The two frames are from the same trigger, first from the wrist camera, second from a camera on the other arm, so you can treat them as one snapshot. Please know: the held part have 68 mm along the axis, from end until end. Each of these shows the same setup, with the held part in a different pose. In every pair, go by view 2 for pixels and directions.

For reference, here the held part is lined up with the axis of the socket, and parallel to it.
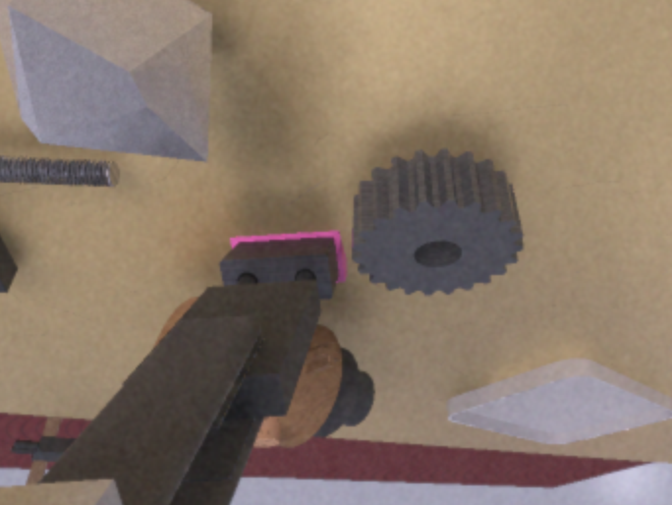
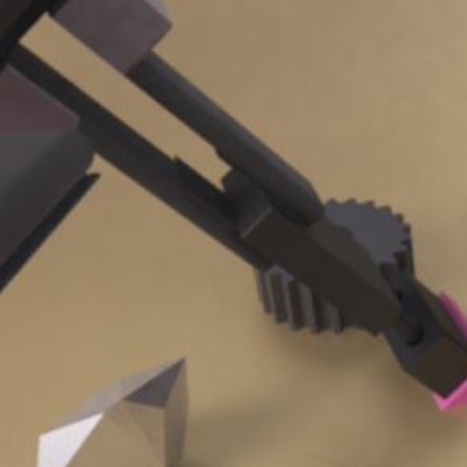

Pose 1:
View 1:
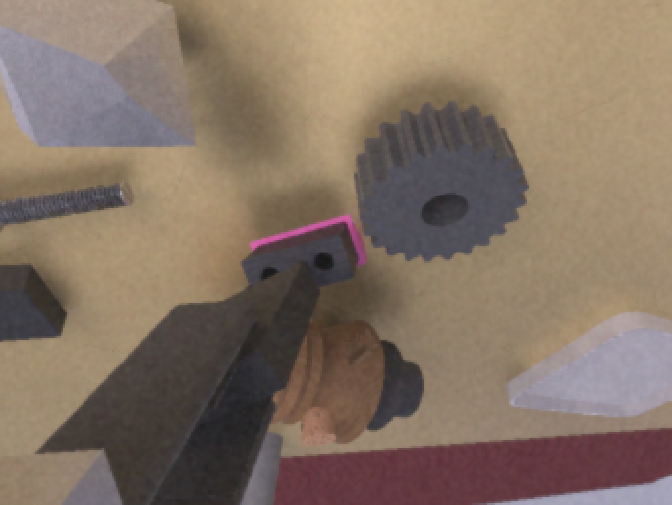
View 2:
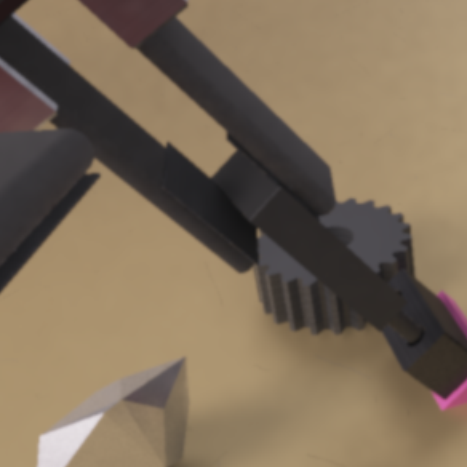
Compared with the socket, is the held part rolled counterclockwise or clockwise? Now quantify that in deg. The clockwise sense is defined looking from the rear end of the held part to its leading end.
10.4 degrees counterclockwise

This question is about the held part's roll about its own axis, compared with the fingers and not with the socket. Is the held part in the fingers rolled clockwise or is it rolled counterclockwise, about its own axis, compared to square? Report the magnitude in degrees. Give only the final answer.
22.9 degrees counterclockwise

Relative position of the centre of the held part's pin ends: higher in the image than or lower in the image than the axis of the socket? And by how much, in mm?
1.5 mm lower

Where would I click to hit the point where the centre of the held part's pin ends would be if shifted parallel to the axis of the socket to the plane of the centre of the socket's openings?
x=410, y=328

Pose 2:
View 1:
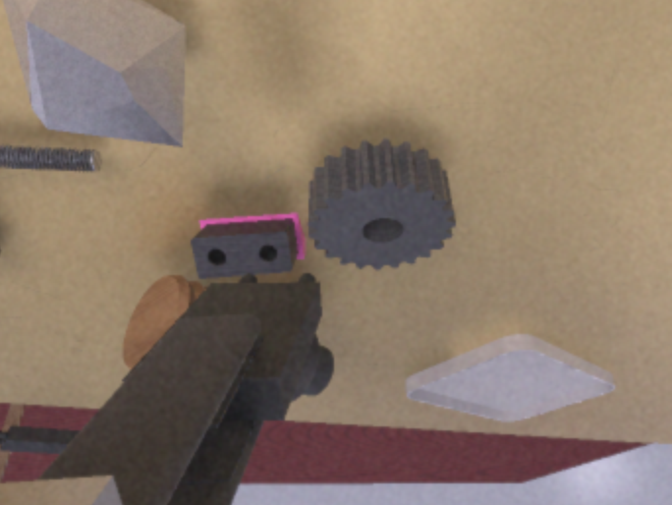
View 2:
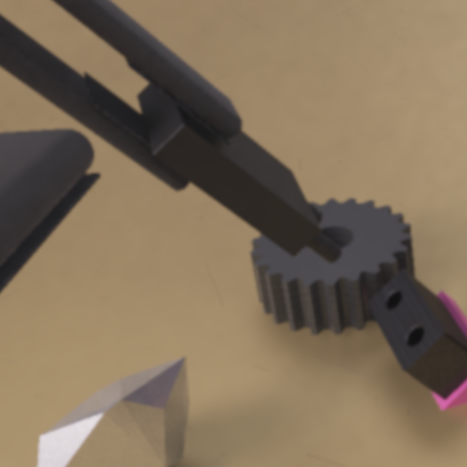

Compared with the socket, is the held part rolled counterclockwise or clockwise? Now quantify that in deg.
2.5 degrees clockwise

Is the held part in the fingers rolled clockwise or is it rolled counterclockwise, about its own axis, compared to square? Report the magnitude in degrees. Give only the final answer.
3.0 degrees clockwise

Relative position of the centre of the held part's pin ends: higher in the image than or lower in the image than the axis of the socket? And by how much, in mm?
4.5 mm higher

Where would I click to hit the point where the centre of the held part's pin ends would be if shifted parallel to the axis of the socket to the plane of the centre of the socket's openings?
x=385, y=284
